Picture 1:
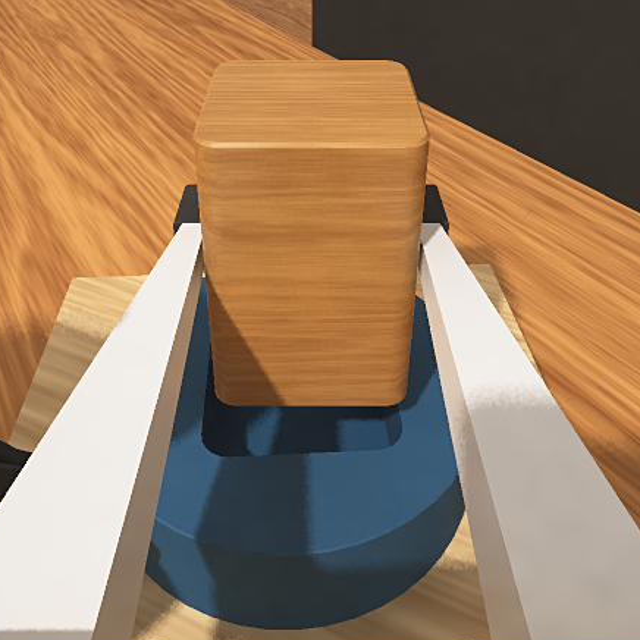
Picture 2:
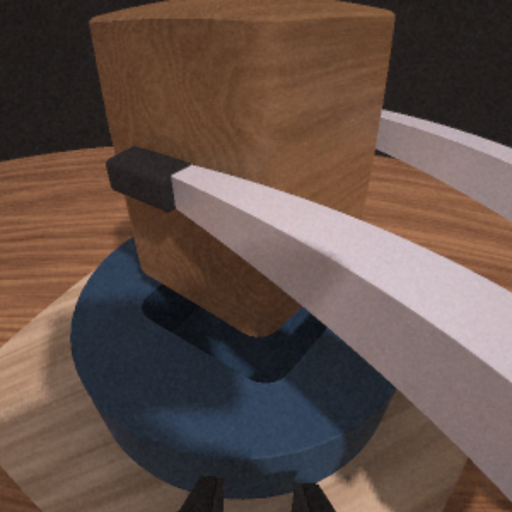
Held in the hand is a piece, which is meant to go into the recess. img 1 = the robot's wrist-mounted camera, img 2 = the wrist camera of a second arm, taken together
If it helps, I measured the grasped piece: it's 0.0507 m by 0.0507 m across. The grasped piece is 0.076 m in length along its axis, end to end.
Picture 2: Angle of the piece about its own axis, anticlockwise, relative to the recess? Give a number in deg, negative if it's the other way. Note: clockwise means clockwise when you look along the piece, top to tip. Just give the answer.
-3.2
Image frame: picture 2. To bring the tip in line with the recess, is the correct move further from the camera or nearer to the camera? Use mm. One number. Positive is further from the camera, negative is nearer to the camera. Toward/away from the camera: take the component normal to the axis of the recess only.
-4.7
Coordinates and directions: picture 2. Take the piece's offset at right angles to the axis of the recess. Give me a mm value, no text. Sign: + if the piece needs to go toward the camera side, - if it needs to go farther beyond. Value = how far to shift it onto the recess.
4.7
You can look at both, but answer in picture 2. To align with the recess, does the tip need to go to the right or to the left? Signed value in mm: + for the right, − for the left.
+0.4
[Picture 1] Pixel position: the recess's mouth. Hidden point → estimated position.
[299, 376]
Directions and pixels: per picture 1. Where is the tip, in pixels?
[310, 339]
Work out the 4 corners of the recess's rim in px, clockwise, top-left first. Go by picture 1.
[212, 317], [378, 311], [407, 448], [198, 458]
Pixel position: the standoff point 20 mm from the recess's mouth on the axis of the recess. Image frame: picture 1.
[298, 323]
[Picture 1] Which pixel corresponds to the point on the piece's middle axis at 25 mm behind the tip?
[311, 269]
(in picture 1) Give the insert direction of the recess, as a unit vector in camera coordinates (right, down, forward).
[0.00, 0.88, 0.48]
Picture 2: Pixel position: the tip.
[249, 258]
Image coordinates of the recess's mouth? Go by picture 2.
[250, 293]
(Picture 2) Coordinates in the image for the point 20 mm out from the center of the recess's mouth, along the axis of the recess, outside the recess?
[250, 244]
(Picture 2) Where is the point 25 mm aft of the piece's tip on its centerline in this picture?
[248, 188]
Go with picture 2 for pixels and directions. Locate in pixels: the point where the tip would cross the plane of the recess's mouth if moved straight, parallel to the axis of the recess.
[249, 284]
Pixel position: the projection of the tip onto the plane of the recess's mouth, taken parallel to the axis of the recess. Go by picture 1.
[310, 367]
